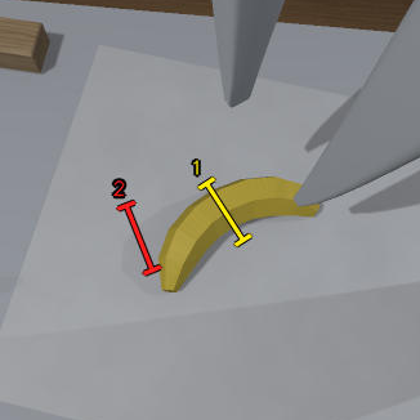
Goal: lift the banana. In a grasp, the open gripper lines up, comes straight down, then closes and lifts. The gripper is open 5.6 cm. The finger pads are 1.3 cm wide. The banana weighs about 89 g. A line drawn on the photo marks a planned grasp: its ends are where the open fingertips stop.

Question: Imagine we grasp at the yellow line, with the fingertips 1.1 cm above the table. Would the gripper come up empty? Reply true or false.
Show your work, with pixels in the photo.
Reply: Open fingertips: (206, 183) and (243, 240)
Way in: clear.
The fingers overlap it by 2.0 cm from their tips.
Width at the pads: 3.5 cm
Once gripped, the pads press on it head-on.
Weight: about 89 g
Center of mass: (228, 217), 0.8 cm horizontally from the middle of where it's gripped
The pads can hold that.
Answer: false
